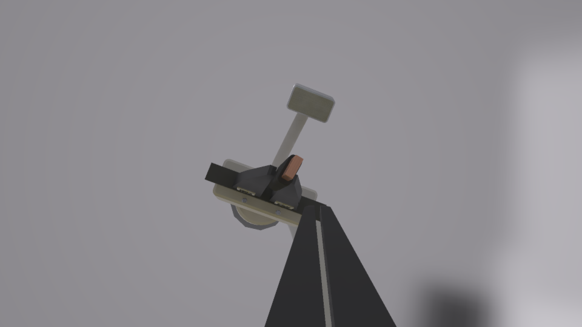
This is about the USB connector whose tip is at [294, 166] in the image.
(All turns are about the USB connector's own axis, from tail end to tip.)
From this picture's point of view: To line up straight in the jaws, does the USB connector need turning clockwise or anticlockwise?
Anticlockwise
